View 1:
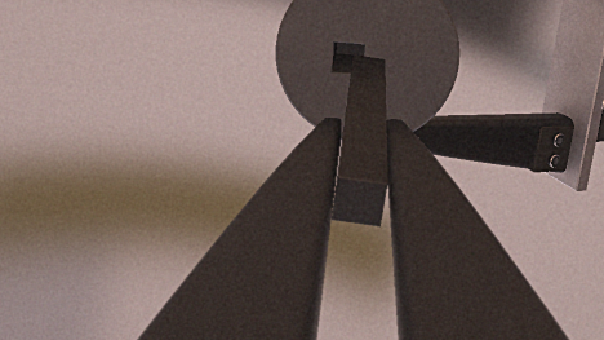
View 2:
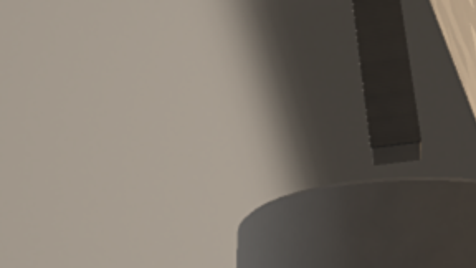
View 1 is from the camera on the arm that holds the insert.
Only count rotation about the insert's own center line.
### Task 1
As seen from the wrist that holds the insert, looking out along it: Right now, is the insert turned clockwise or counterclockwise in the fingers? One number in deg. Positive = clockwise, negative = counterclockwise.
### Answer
+7

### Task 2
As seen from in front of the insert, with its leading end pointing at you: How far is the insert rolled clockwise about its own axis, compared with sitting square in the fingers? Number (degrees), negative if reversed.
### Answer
-7
